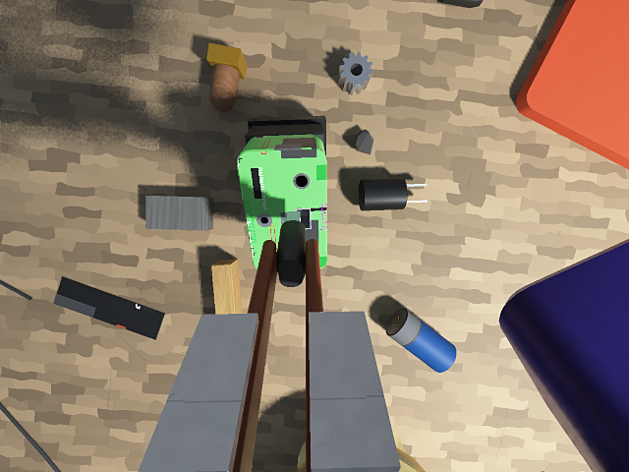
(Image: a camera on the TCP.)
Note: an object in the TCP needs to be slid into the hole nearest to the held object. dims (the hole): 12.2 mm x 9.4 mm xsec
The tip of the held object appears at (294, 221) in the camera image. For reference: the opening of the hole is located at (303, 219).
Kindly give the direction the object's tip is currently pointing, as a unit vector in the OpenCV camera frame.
[-0.02, -0.50, 0.87]
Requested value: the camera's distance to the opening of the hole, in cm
16.8 cm
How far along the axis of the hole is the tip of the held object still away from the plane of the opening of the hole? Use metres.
0.012 m
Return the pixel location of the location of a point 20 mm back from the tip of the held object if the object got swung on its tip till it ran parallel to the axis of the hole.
(292, 241)
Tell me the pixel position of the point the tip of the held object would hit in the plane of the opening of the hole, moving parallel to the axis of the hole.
(294, 211)
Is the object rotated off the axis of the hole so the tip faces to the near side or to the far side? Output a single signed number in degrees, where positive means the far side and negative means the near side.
0
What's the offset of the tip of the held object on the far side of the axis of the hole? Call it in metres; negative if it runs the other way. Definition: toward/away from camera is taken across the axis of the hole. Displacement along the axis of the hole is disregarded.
-0.005
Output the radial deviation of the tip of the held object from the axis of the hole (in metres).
0.007
